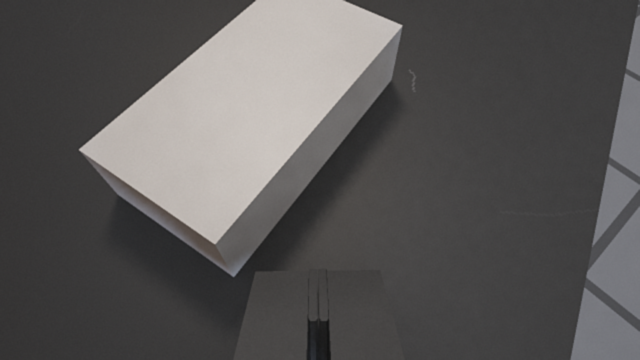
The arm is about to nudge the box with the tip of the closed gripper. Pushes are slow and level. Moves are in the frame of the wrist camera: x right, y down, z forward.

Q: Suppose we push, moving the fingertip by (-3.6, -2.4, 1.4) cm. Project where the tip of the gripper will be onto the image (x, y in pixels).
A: (194, 198)

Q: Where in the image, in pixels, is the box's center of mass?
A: (262, 108)

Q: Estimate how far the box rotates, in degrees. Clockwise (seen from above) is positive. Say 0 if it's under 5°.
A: 31
